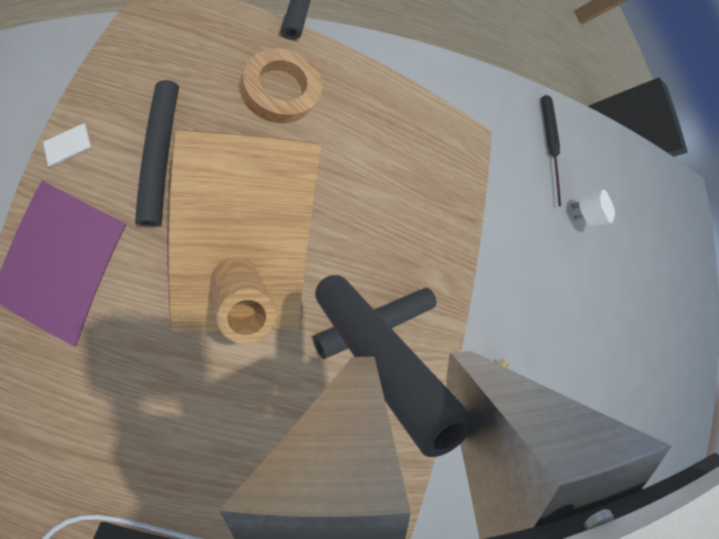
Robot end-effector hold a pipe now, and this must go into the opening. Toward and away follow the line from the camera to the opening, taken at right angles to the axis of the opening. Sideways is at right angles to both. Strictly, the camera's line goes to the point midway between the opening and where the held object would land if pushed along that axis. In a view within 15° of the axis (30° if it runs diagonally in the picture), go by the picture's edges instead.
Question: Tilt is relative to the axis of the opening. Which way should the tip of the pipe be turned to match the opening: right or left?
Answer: Left
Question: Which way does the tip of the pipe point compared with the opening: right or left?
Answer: Right
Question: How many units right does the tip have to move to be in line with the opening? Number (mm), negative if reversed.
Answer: -34
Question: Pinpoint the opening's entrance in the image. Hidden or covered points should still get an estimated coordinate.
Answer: (246, 317)
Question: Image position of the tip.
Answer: (332, 291)
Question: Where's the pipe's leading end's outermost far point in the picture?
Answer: (339, 305)
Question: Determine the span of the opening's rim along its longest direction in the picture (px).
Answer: 39 px
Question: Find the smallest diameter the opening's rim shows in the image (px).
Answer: 35 px
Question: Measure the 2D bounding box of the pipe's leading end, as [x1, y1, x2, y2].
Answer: [314, 274, 349, 307]
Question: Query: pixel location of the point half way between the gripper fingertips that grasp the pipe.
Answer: (411, 369)
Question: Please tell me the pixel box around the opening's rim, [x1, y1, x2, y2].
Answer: [227, 299, 266, 335]
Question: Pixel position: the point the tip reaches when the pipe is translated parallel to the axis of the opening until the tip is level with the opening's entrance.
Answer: (329, 287)
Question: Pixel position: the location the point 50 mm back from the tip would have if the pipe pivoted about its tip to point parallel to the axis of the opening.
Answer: (396, 361)
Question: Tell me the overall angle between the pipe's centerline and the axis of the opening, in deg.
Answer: 2.1°
